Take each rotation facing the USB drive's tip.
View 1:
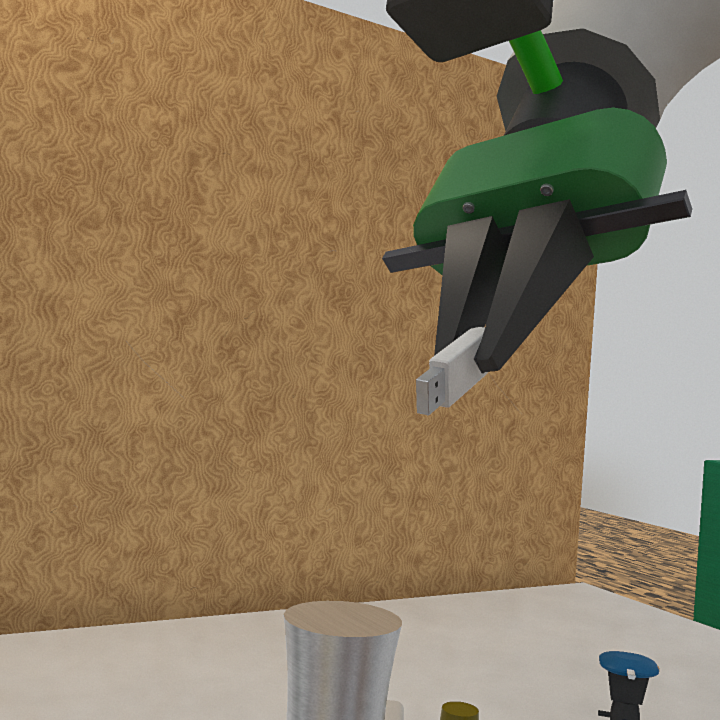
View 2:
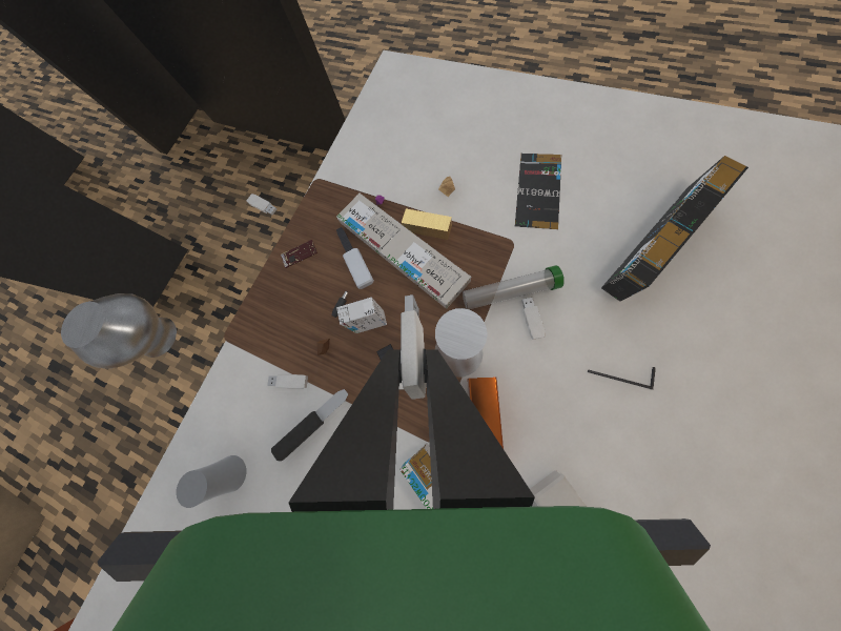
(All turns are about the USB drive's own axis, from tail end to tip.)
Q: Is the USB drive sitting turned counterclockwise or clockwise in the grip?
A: Clockwise

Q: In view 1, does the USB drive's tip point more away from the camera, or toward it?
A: Toward

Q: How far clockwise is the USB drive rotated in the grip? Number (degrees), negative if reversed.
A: 15.3
